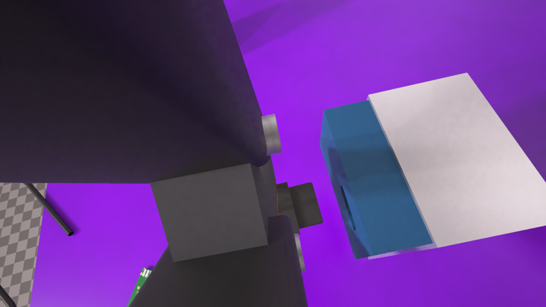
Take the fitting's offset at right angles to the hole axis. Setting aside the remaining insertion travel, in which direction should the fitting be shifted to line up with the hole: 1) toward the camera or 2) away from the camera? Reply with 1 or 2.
2
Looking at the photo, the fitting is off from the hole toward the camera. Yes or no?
Yes
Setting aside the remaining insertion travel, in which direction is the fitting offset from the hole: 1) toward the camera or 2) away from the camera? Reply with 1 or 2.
1
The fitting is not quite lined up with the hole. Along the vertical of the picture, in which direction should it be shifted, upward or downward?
Downward
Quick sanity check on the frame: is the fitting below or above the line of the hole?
Above
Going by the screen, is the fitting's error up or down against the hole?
The error is up on the screen.
